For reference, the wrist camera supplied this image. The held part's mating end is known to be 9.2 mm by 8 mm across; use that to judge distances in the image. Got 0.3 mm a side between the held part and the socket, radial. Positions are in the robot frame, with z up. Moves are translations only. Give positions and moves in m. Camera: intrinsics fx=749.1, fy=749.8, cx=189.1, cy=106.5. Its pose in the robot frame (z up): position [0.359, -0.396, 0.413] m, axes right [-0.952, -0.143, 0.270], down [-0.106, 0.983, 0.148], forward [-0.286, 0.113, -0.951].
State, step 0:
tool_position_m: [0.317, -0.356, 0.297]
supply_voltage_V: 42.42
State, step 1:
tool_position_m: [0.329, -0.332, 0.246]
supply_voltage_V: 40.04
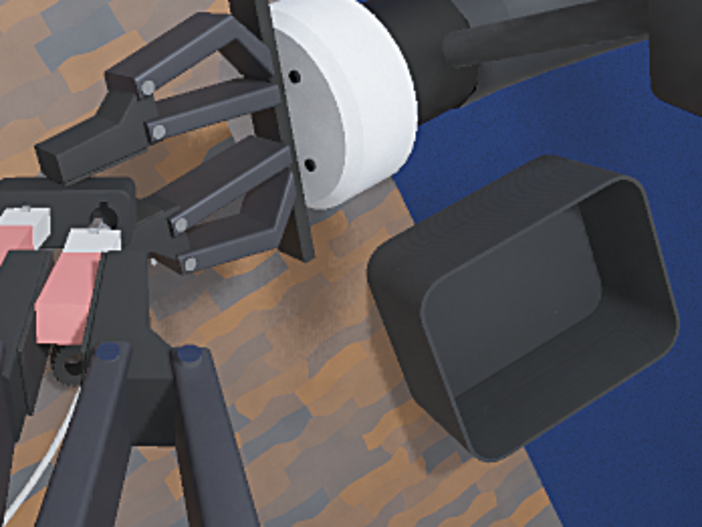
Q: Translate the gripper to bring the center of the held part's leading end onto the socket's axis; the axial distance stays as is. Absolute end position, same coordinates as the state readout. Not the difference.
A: [0.330, -0.329, 0.245]
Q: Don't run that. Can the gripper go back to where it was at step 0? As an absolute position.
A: [0.317, -0.356, 0.297]
